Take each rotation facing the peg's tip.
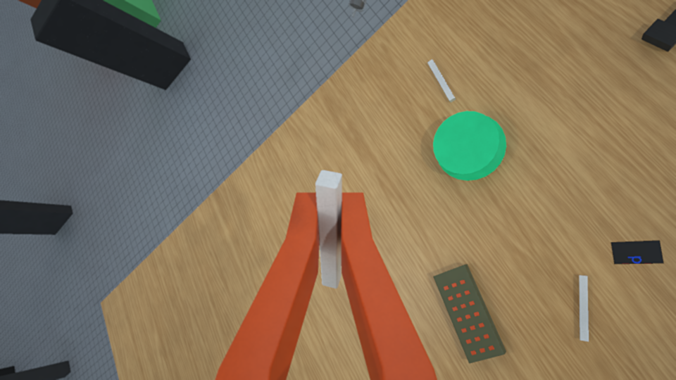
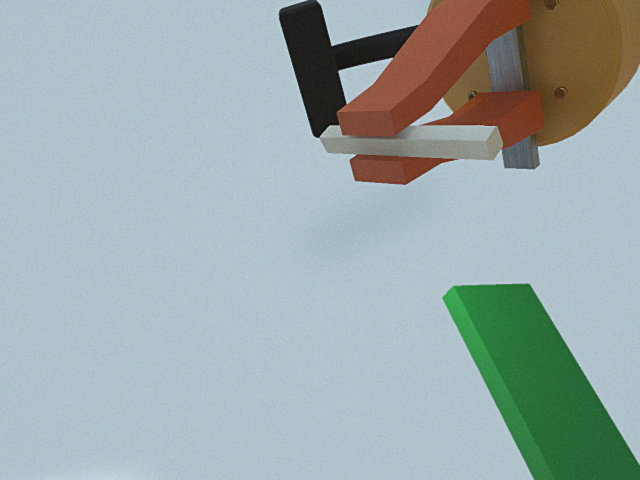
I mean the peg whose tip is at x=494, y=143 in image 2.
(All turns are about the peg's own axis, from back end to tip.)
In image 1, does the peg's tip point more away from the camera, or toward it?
Away

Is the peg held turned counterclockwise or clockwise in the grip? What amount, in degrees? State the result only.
16° counterclockwise

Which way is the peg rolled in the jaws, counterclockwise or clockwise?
Counterclockwise
